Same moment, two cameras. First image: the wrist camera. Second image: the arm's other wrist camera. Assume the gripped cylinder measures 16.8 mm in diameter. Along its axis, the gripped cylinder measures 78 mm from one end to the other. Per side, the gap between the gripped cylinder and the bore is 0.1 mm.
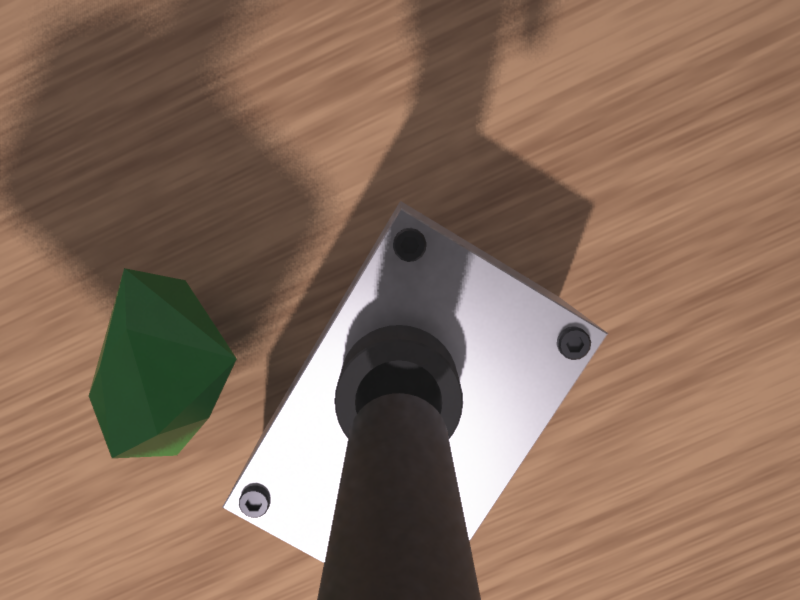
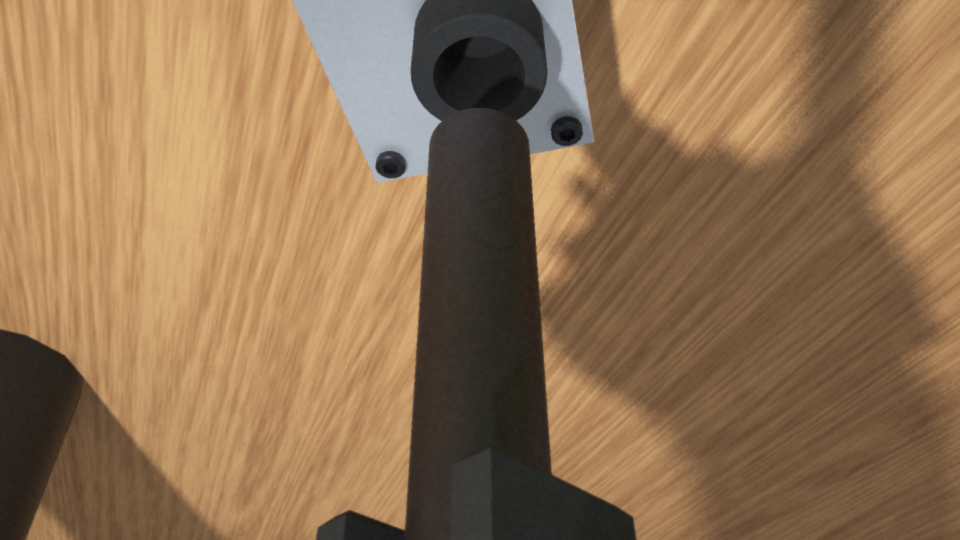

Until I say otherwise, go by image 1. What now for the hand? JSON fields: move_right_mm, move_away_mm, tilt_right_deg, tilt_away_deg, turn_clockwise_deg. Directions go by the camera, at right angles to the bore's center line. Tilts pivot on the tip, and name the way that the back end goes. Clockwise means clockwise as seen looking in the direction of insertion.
{"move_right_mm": 0.0, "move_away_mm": -0.1, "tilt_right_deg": 0, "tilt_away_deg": 0, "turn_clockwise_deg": 0}
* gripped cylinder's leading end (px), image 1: (398, 441)
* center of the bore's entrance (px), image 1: (398, 402)
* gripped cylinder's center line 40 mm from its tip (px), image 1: (398, 576)
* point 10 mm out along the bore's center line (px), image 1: (398, 420)
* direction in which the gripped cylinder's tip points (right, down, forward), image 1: [0.00, -0.17, 0.99]
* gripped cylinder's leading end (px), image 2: (479, 148)
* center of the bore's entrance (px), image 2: (479, 77)
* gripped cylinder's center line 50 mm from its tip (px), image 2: (479, 411)
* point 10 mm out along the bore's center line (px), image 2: (479, 111)
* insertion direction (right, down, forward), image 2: [0.00, -0.76, 0.65]
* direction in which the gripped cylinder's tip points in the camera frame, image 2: [0.00, -0.76, 0.65]
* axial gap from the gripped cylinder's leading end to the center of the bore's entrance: 2.02 cm
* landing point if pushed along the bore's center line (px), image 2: (478, 77)
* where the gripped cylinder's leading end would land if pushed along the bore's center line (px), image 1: (398, 403)
